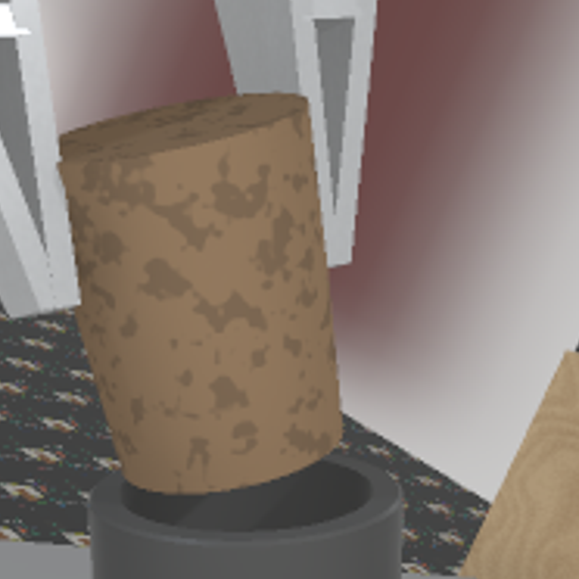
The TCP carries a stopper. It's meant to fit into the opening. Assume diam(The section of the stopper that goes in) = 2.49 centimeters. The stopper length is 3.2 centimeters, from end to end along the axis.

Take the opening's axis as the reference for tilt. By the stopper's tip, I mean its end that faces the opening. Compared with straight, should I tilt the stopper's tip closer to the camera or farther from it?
Closer to the camera.

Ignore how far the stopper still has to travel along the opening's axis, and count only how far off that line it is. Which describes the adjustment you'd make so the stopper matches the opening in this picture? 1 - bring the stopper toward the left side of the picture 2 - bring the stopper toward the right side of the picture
2

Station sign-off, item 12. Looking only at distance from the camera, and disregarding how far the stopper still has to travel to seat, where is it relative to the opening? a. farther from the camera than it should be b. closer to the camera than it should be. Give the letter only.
a

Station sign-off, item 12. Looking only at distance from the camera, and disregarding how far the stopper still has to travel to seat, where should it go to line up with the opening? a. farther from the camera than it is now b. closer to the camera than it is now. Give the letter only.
b

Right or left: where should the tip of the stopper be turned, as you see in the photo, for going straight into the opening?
left

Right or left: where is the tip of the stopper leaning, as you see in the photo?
right
